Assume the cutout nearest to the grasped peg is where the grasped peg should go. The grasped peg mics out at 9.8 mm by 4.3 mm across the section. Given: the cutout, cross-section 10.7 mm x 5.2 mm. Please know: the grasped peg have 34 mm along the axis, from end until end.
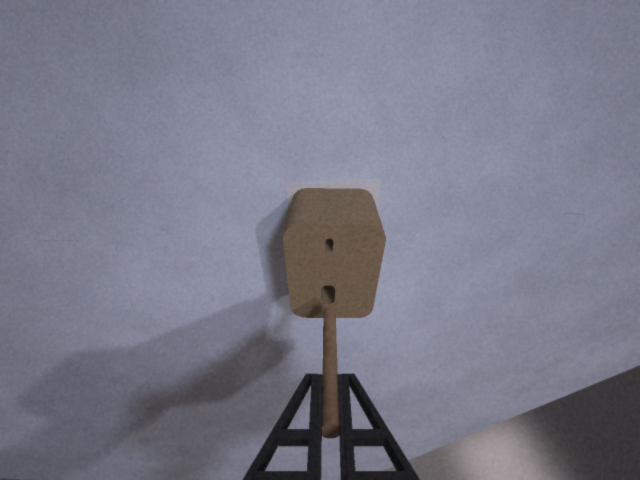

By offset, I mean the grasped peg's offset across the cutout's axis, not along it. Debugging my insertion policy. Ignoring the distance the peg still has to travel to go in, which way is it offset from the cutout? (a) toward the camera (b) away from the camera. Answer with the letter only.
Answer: b
